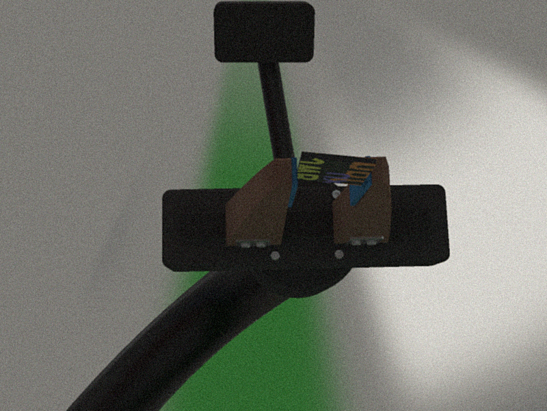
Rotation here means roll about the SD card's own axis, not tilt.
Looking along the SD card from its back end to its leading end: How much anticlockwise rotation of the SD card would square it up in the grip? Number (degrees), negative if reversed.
-7
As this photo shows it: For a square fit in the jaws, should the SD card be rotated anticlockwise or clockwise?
Anticlockwise
